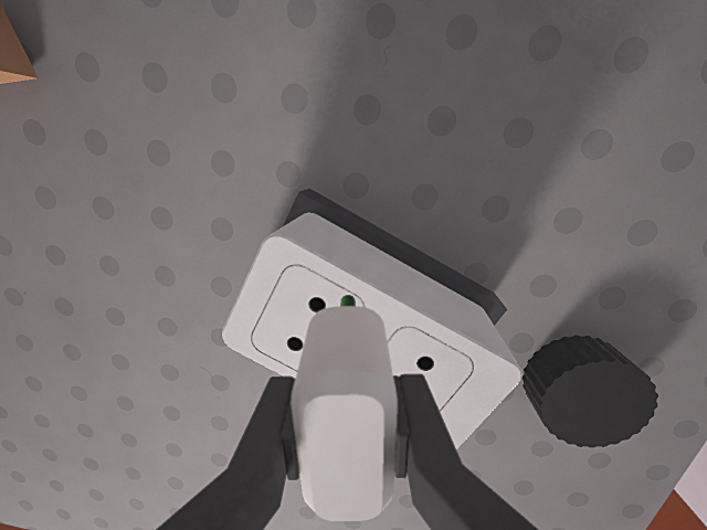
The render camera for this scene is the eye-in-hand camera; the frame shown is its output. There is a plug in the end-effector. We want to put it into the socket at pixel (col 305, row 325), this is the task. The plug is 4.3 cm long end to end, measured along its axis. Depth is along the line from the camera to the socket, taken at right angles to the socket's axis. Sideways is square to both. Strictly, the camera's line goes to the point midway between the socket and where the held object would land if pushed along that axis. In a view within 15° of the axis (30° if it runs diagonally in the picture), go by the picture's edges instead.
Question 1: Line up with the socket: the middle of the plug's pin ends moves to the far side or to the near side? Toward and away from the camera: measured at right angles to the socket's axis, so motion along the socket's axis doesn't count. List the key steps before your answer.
Tip at [348, 327], socket at [305, 325]
Gap along the axis ≈ 14.6 mm
Pushed straight in, it lands at [354, 306]
Its miss has a component of 34.5 px to the near side
Scale that way ≈ 2.46 px/mm
Offset = 34.5 / 2.46 = 14.0 mm
Answer: far side
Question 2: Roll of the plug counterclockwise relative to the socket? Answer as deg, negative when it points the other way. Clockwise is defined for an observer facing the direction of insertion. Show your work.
Across its tip, its midline runs from [342, 327] to [355, 327]
Matched to the socket, that would run from [342, 325] to [354, 330]
So it's rolled about 30° counterclockwise
Answer: 30
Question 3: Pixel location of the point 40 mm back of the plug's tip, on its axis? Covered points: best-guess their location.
[346, 447]
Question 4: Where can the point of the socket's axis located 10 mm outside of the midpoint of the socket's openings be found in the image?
[298, 339]
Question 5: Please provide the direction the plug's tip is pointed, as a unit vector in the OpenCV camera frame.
[-0.01, -0.37, 0.93]
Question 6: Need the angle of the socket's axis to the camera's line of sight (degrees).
33 degrees
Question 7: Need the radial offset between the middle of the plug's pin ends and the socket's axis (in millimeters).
19.6 mm
